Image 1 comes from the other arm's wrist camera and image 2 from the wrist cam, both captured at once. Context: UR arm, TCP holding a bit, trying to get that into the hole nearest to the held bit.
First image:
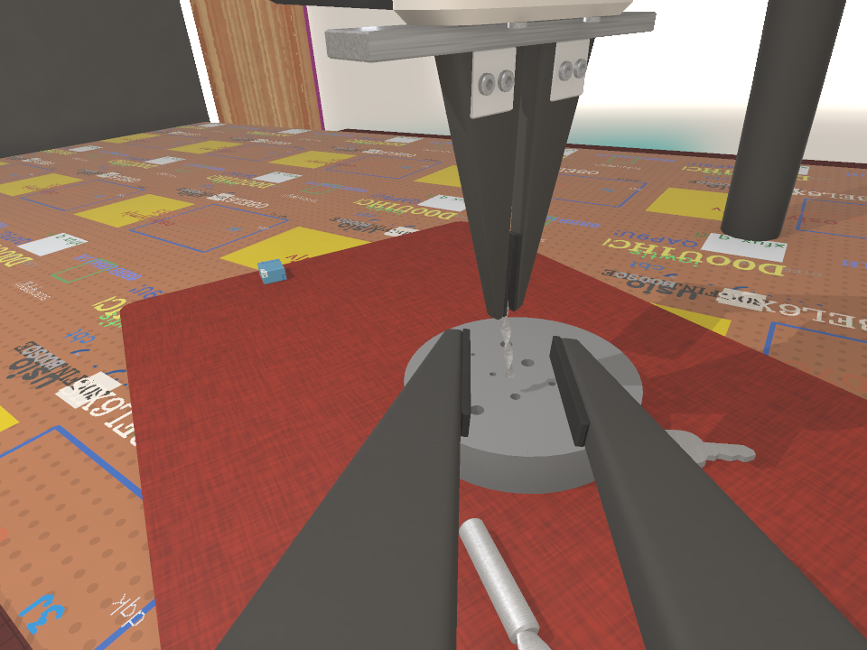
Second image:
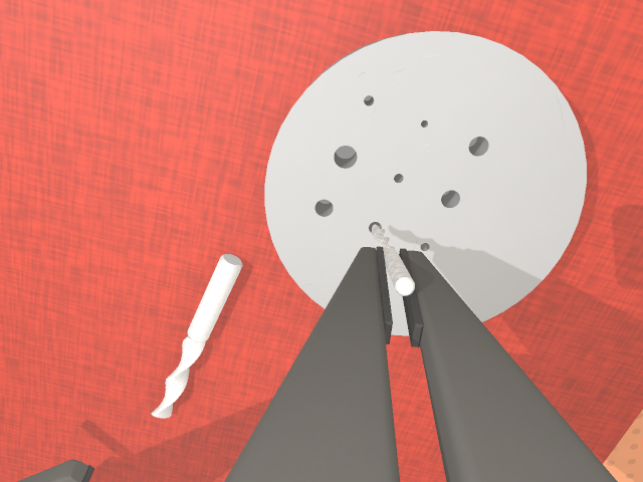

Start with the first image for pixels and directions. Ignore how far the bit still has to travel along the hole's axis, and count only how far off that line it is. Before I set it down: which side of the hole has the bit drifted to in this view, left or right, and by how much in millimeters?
Left, 2 millimeters
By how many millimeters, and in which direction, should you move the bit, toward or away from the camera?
2 mm toward the camera
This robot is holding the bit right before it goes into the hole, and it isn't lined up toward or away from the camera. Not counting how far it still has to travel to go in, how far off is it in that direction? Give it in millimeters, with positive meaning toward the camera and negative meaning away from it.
-2 mm
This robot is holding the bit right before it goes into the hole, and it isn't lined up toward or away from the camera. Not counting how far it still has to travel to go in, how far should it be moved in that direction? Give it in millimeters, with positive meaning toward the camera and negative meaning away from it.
+2 mm
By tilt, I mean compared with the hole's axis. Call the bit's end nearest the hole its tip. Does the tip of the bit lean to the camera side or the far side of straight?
It leans to the camera side, by 7°.
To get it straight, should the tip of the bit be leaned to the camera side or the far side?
Lean it 7° to the far side.
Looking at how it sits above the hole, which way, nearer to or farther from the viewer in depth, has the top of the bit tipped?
Away from the viewer
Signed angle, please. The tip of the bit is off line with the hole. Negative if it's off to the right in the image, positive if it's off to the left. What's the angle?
-6°
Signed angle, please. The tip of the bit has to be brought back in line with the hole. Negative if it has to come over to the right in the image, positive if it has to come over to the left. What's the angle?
6°
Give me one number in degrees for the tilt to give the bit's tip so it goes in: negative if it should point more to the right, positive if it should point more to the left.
+6°
